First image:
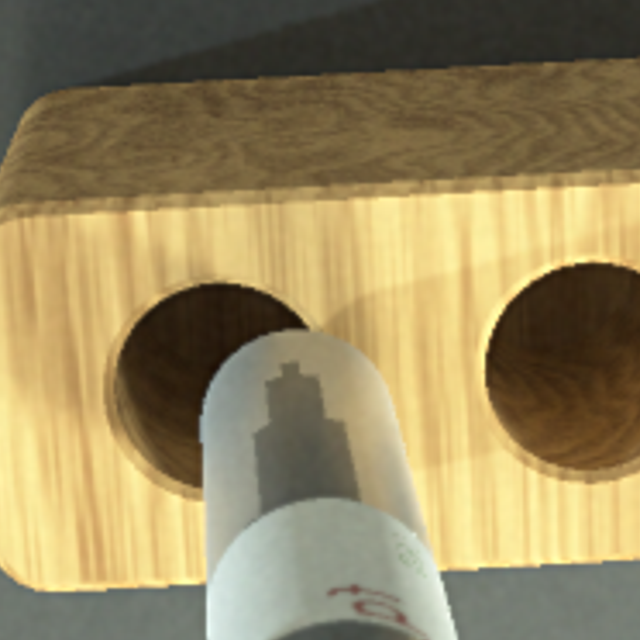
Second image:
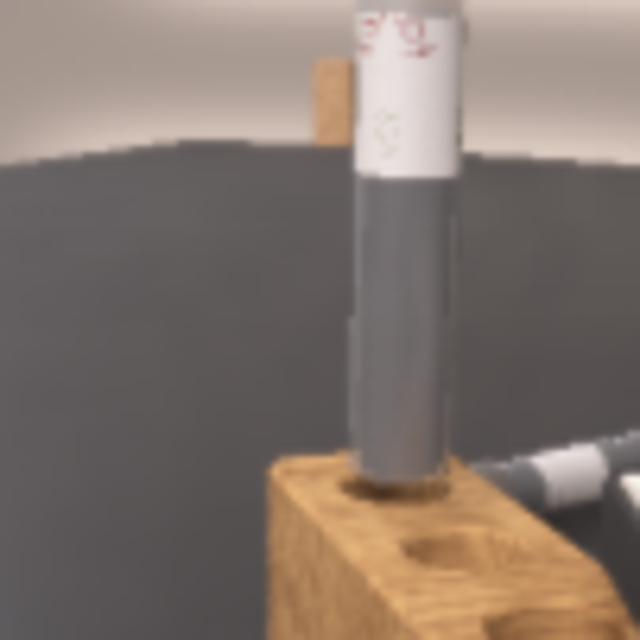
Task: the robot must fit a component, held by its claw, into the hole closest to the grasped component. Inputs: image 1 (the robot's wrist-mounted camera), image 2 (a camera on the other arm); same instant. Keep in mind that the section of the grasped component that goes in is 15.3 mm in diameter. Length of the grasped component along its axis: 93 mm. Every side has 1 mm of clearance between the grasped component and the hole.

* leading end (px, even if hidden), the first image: (297, 420)
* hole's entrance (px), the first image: (221, 390)
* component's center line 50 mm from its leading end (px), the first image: (329, 633)
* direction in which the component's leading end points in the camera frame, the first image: [-0.05, -0.31, 0.95]
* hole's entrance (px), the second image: (396, 485)
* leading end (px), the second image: (399, 471)
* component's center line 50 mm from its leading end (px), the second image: (408, 144)
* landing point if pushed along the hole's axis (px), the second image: (398, 498)
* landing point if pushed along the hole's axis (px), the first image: (296, 406)
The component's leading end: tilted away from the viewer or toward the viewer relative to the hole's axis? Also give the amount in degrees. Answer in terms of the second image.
away, 1°
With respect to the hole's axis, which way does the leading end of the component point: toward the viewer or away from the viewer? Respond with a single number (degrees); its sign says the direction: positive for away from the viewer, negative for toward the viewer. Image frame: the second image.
1
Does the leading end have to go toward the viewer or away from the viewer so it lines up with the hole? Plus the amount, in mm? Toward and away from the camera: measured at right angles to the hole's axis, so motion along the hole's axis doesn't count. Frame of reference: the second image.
away, 6 mm
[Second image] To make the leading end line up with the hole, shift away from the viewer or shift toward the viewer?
away
